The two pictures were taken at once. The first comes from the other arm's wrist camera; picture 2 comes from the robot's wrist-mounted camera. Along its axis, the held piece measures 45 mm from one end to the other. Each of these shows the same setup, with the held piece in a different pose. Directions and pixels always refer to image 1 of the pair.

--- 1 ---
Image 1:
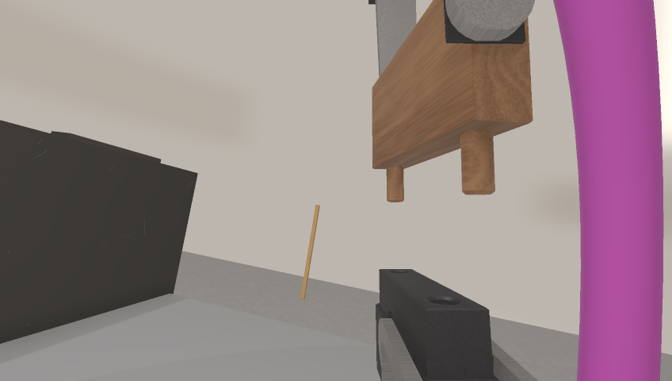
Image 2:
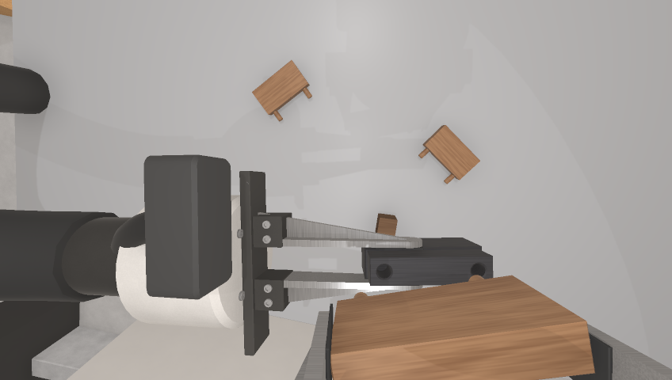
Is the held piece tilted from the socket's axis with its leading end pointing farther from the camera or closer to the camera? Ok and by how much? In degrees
Farther, 3°
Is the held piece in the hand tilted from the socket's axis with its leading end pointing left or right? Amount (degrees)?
Left, 1°
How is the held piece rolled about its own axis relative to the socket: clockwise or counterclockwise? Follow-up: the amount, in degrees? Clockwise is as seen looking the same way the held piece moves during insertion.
Counterclockwise, 9°
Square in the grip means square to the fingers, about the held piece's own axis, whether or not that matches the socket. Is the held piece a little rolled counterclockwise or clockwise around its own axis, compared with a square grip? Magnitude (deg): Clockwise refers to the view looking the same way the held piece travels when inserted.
Counterclockwise, 9°
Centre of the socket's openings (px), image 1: (416, 282)
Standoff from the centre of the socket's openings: 25.1 mm

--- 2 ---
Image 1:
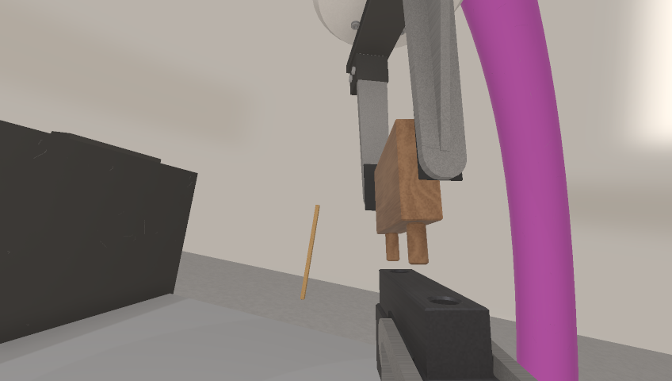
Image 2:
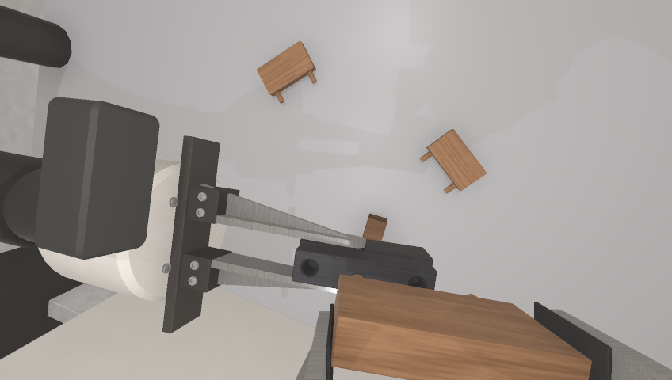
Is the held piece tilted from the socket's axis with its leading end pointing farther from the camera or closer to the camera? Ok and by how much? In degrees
Closer, 5°
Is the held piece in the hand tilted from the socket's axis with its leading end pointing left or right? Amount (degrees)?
Right, 2°
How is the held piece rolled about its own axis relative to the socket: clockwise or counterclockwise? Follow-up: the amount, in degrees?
Clockwise, 2°
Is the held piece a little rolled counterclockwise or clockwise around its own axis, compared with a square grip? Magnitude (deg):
Clockwise, 10°
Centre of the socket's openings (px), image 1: (416, 282)
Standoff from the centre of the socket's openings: 3.7 mm
